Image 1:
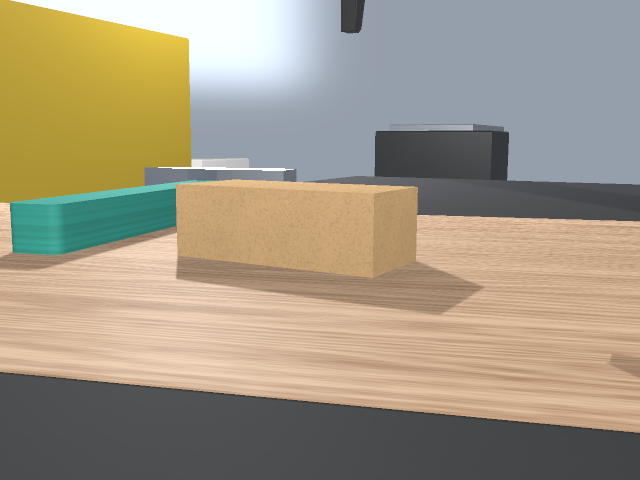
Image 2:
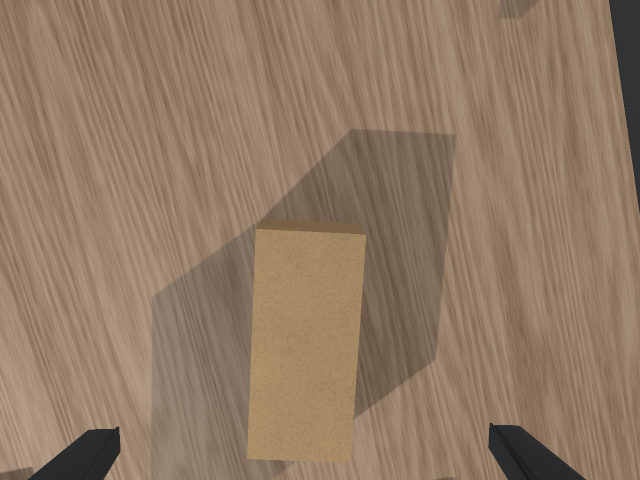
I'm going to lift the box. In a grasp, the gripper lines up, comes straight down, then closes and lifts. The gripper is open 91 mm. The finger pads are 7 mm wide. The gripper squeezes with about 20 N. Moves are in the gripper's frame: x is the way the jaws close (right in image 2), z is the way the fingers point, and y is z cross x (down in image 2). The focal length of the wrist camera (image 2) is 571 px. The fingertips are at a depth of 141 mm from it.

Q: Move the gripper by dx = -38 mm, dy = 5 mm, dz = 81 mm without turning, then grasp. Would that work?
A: No.
